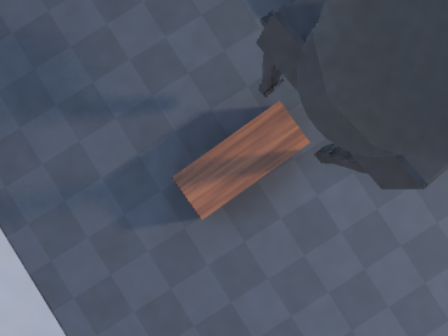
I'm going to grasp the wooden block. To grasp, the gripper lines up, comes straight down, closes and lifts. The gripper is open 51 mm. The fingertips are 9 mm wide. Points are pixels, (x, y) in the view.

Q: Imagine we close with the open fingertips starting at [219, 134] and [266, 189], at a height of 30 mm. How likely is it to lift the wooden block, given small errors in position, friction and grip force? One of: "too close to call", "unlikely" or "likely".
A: too close to call
